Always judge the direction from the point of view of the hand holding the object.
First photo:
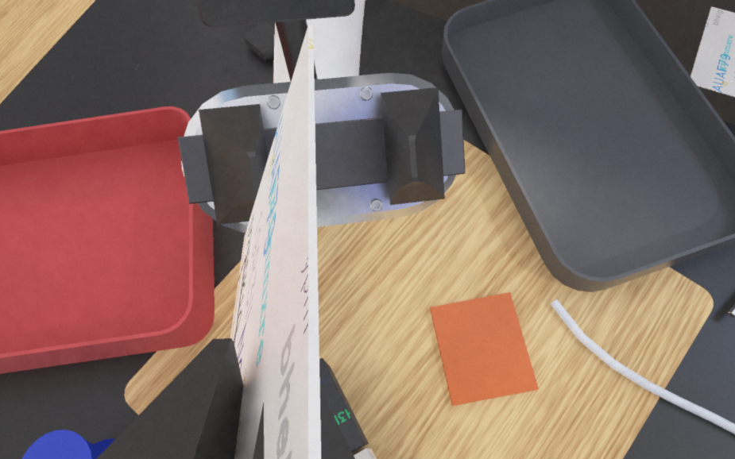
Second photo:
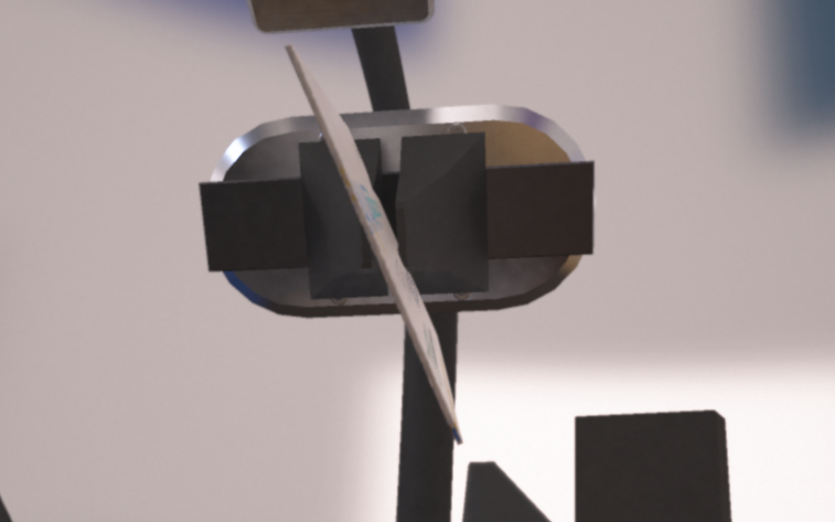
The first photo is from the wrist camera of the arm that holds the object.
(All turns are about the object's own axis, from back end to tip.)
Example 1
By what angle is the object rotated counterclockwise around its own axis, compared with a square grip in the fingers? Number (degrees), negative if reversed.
-21
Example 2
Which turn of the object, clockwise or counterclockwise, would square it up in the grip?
Counterclockwise
